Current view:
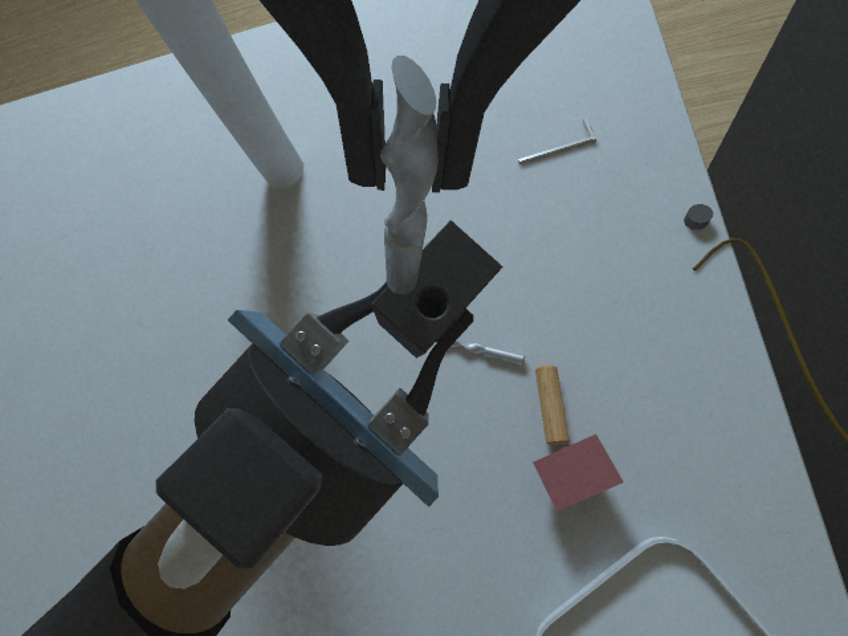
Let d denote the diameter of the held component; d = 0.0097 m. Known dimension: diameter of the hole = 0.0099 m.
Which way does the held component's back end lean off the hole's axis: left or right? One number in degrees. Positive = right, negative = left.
0
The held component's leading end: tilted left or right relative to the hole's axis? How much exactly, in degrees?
0°
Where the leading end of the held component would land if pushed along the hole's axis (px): (401, 282)
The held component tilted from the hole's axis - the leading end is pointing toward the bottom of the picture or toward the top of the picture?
Down
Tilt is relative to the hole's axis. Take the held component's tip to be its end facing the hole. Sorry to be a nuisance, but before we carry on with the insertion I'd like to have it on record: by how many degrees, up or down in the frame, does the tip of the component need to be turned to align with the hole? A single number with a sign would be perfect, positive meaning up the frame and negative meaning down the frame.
+6°
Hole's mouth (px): (432, 302)
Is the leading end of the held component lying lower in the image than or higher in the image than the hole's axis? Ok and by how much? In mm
Higher, 6.5 mm
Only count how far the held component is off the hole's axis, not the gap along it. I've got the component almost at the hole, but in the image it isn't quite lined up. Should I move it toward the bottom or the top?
bottom
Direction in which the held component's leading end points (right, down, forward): [-0.07, 0.22, 0.97]
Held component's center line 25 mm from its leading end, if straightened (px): (402, 260)
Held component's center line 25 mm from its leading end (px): (403, 251)
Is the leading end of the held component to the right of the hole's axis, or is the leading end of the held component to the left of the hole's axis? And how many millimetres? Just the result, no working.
Left, 10.1 mm
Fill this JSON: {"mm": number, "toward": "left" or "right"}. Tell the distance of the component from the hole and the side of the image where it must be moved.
{"mm": 10.1, "toward": "right"}
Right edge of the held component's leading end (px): (413, 280)
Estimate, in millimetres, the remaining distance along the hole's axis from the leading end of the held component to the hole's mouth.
Unclear when looking along the axis: roughly 0 to 8 mm. A look from the side would settle it.
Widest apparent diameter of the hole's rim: 30 px
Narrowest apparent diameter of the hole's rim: 30 px
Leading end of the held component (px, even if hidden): (401, 280)
